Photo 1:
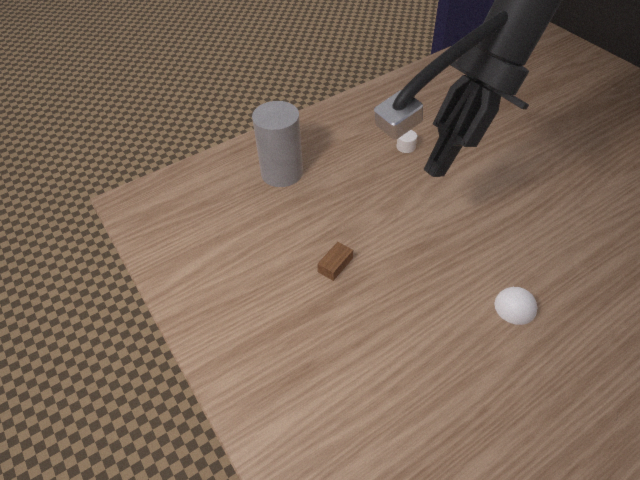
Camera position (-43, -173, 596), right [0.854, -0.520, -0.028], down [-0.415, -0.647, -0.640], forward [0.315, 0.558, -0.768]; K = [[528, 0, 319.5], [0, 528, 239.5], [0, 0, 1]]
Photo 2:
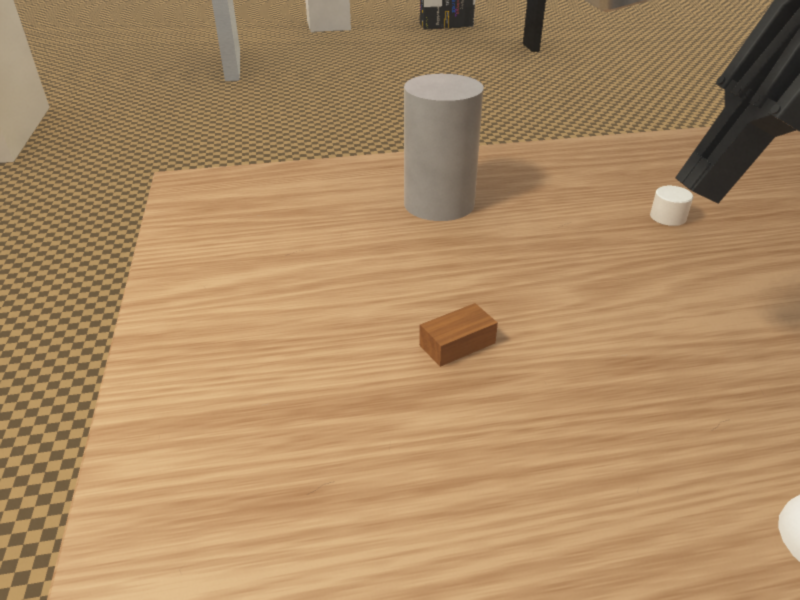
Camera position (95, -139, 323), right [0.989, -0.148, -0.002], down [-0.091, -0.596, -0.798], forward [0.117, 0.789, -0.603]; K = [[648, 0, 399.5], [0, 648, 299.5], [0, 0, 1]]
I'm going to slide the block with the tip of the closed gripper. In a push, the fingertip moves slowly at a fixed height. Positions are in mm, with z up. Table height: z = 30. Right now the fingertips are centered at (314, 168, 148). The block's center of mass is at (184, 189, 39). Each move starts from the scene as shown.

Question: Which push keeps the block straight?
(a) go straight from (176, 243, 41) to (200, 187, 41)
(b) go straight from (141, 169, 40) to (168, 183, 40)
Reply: (b)
